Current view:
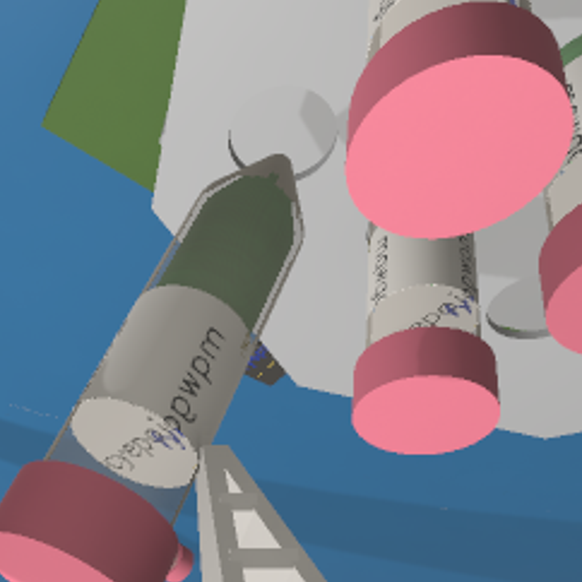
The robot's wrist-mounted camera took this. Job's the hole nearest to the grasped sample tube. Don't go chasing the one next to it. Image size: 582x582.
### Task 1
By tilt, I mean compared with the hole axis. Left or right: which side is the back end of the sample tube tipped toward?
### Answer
Left
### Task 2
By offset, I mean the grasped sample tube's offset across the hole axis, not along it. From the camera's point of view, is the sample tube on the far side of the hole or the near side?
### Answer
The near side
